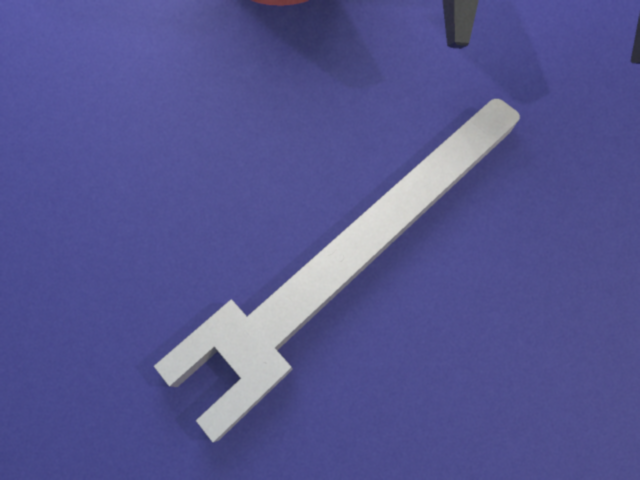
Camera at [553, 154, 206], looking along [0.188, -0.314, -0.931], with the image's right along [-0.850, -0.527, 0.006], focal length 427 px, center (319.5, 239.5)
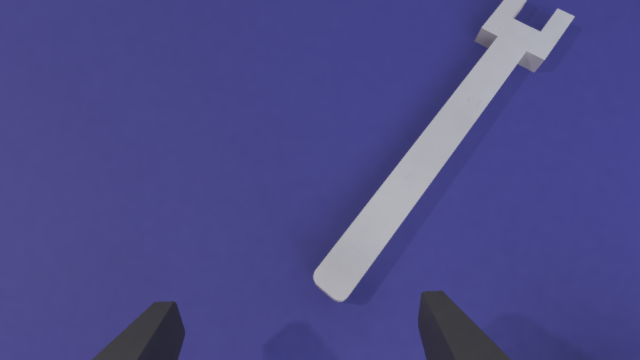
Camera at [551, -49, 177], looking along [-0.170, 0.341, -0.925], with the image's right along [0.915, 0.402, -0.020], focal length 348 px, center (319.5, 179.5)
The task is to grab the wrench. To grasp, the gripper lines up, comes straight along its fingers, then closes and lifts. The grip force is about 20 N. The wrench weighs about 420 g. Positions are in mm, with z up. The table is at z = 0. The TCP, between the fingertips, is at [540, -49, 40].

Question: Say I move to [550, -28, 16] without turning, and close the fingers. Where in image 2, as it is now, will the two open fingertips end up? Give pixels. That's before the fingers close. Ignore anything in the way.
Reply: [245, 279] and [441, 271]

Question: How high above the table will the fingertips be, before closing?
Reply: 16 mm

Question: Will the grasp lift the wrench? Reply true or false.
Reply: false

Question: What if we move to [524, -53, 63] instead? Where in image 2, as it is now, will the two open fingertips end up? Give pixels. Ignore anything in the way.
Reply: [101, 304] and [383, 293]

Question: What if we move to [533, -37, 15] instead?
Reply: [204, 283] and [399, 275]
